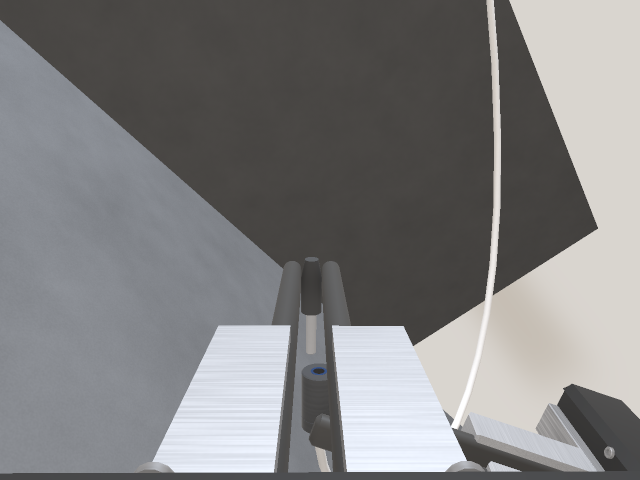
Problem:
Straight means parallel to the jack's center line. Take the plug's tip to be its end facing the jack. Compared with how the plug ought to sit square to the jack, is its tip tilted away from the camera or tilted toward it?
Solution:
Away from the camera
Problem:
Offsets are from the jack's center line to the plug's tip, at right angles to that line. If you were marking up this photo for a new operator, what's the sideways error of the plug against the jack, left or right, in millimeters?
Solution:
Left, 3 mm
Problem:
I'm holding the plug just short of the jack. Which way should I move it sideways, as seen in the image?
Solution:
Right.
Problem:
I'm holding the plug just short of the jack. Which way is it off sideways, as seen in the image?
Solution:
Left.
